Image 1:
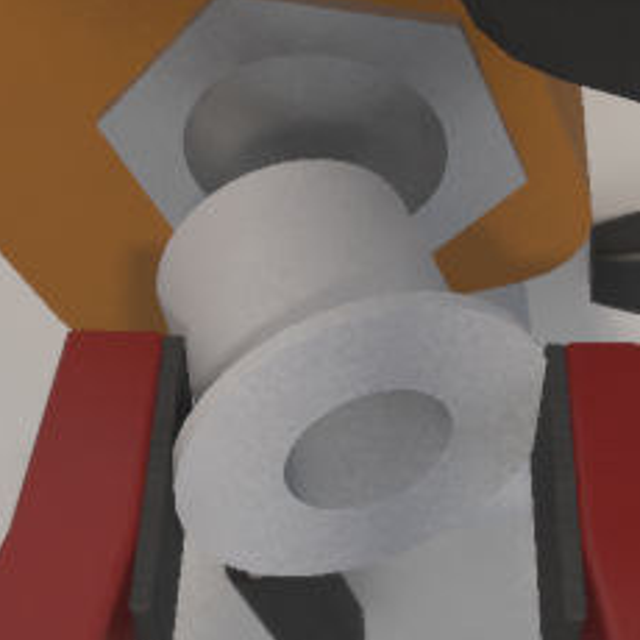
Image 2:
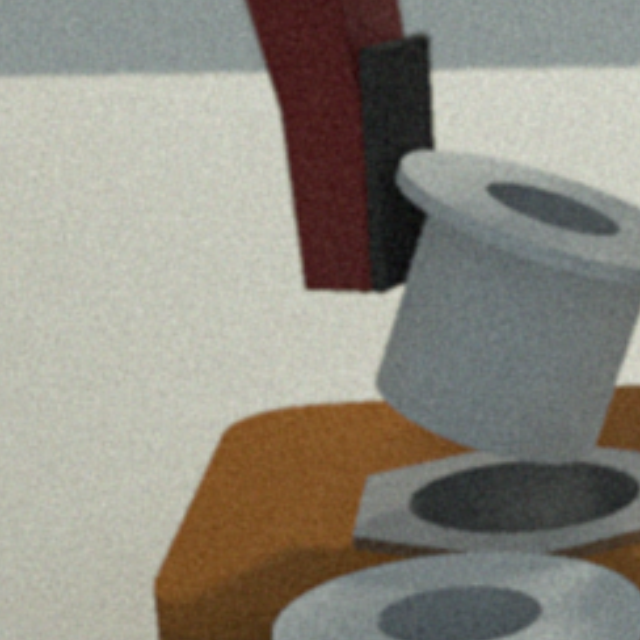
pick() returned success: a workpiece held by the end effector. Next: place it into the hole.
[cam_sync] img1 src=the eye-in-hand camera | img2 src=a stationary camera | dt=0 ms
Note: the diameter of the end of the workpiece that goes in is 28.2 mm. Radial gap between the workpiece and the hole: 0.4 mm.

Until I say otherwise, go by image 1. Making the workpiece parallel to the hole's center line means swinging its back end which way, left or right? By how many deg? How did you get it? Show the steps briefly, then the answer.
Leading end at [286, 263]
20 mm back along its center line: [345, 398]
If it were straight, that would be at [273, 418]
The difference has a component of 70.1 px right
At about 10.13 px/mm, that's 70.1 / 10.13 = 6.9 mm
Its back end leans asin(6.9 / 20) = 20° that way, so its leading end points left
=> Left, 20 degrees
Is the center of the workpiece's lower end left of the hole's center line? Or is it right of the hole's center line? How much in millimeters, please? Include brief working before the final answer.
Leading end at [286, 263], hole at [315, 153]
Gap along the axis ≈ 11.9 mm
Pushed straight in, it lands at [293, 181]
Its miss has a component of 20.4 px left
Scale that way ≈ 9.05 px/mm
Offset = 20.4 / 9.05 = 2.3 mm
=> Left, 2.3 mm
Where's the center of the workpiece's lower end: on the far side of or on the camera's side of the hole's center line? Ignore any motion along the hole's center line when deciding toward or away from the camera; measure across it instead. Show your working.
Image 1: leading end at [286, 263], hole at [315, 153]
Image 2: leading end at [484, 412], hole at [524, 494]
Let g be the gap along the axis, d the offset away from image 1's camera, and s the offset to the right in image 1
s ≈ -2.3 mm
In image 1 it looks 11.9 mm out along the axis: 0.72 g + 0.69 d + 0.01 s = 11.9
In image 2 it looks 10.4 mm out along the axis: 0.95 g - 0.27 d - 0.14 s = 10.4
Solving: g = 12.0 mm, d = 4.8 mm
=> Far side
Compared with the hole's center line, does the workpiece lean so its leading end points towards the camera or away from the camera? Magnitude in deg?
Away, 8 degrees
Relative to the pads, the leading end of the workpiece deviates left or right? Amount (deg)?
Left, 20 degrees
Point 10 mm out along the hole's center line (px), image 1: [310, 222]
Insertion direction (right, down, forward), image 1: [0.02, -0.80, 0.61]
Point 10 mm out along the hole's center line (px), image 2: [519, 418]
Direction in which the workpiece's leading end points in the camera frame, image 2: [-0.31, 0.92, 0.22]
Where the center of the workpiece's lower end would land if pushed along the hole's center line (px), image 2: [491, 505]
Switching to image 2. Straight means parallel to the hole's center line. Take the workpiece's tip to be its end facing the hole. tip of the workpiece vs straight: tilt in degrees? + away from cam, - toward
+3°
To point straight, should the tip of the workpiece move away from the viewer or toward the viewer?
toward
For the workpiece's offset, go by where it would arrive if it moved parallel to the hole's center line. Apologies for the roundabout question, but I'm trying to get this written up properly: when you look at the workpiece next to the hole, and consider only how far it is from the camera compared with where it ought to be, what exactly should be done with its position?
Move it farther from the camera
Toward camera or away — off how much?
3.1 mm toward the camera.
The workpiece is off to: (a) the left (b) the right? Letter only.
a
